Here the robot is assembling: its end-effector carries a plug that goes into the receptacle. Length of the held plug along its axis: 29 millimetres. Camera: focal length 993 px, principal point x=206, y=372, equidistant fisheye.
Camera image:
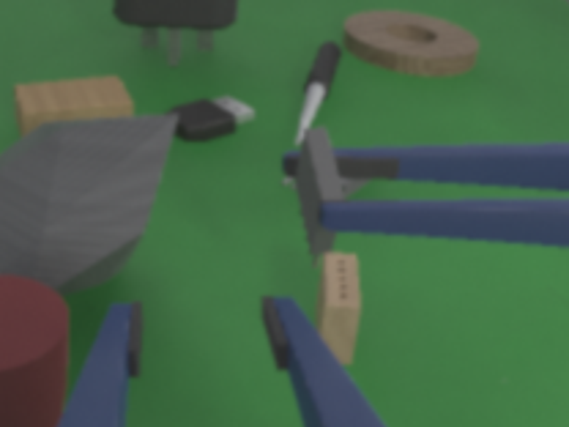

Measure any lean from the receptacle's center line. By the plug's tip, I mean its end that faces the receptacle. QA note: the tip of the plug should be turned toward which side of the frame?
Right

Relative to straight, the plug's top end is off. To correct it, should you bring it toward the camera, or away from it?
away

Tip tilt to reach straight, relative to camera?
27° toward the camera.

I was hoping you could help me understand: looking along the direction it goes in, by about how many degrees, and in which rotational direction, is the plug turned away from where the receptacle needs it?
14° counterclockwise

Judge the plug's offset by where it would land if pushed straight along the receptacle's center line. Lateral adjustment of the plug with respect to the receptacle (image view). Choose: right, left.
Right
